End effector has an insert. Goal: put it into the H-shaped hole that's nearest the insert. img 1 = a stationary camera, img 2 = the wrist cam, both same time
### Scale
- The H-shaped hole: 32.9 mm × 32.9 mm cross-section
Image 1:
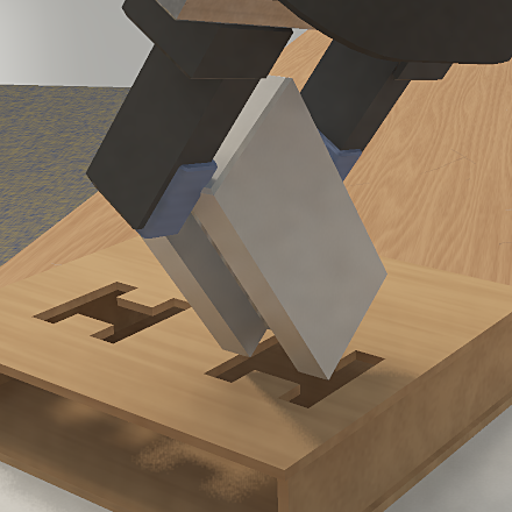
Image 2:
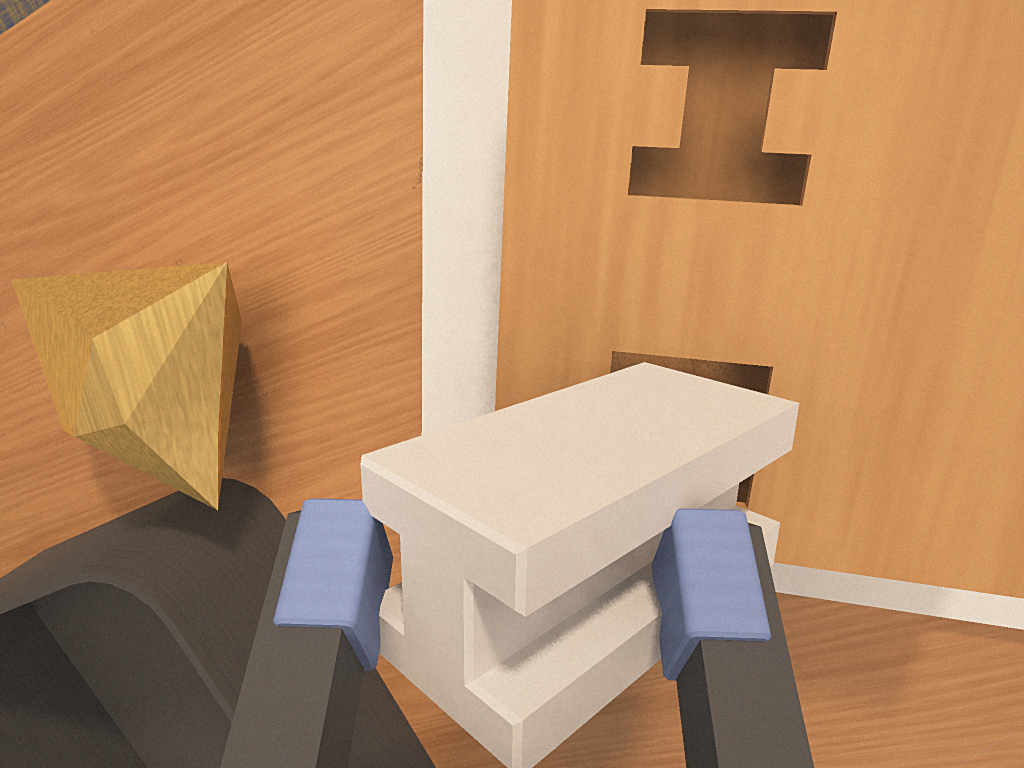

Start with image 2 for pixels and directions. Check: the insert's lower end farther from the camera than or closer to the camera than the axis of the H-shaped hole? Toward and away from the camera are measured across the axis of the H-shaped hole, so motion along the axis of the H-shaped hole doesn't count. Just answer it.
Farther
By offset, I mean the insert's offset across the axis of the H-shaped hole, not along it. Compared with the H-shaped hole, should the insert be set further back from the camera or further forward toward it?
Further forward
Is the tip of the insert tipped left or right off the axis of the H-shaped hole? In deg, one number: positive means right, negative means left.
34
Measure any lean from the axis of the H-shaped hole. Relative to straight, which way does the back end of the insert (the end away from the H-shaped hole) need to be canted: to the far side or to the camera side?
Far side
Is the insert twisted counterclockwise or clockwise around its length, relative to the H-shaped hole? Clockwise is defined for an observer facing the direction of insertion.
Counterclockwise
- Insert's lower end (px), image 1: (305, 313)
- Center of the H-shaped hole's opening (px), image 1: (295, 366)
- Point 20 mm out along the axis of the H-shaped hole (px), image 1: (293, 292)
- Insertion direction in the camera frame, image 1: [0.01, 0.94, 0.35]
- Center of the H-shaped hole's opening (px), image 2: (681, 431)
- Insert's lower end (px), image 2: (708, 457)
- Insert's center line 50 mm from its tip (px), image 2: (534, 552)
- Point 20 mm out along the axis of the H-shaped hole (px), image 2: (684, 470)
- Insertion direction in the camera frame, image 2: [0.20, -0.31, 0.93]
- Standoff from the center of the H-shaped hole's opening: 13 mm
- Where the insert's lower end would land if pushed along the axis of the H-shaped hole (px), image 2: (704, 433)
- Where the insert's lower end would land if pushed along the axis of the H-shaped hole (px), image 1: (306, 359)
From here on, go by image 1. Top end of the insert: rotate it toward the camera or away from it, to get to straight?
Away
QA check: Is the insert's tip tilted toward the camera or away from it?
The tip is tilted 29° away from the camera.
